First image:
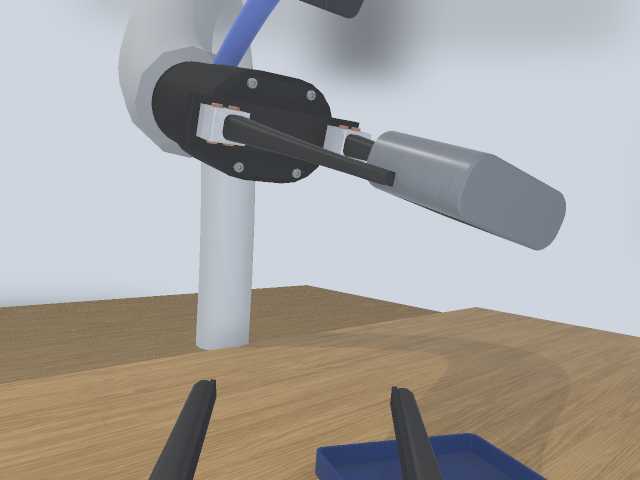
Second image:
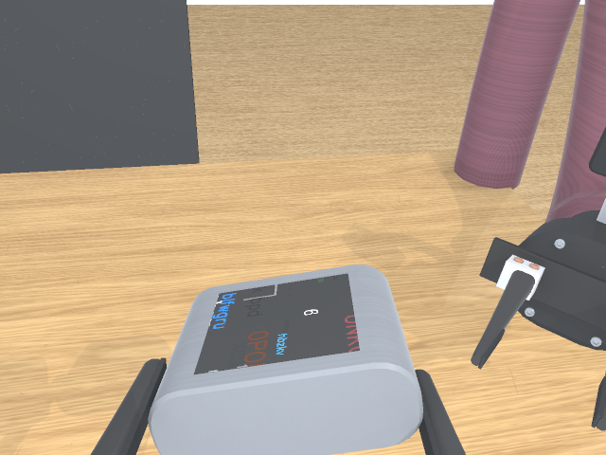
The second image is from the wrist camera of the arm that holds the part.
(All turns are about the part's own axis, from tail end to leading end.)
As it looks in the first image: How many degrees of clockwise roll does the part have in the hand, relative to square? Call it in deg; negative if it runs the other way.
13
